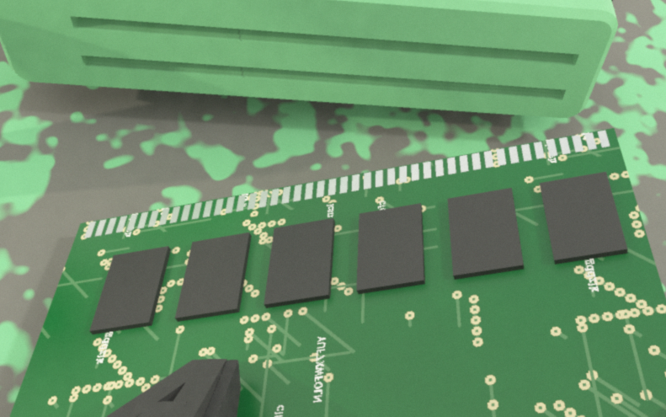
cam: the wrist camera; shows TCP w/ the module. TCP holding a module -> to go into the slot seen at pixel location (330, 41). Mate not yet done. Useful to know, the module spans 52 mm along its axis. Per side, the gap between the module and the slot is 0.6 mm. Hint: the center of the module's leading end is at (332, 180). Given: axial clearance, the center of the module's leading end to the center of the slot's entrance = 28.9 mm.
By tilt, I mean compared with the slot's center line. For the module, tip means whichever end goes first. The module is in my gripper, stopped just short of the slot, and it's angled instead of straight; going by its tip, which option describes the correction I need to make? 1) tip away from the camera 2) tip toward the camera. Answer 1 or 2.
2

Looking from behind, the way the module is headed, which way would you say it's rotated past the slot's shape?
Counterclockwise.

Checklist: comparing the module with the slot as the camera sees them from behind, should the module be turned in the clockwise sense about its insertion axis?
Yes

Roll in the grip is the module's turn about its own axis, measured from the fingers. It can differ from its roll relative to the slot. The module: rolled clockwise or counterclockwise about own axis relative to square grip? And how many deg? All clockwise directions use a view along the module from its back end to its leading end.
counterclockwise, 13°

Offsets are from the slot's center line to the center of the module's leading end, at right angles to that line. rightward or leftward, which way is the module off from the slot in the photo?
rightward

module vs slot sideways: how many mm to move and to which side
2 mm, left

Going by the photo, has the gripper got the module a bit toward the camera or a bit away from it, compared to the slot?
A bit away from the camera, 5 mm.

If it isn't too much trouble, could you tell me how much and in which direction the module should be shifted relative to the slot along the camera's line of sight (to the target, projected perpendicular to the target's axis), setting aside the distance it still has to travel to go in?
5 mm toward the camera
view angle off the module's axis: 46°
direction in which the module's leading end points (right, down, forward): [-0.01, -0.71, 0.70]
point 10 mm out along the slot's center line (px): (328, 78)
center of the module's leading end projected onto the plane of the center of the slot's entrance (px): (340, 63)
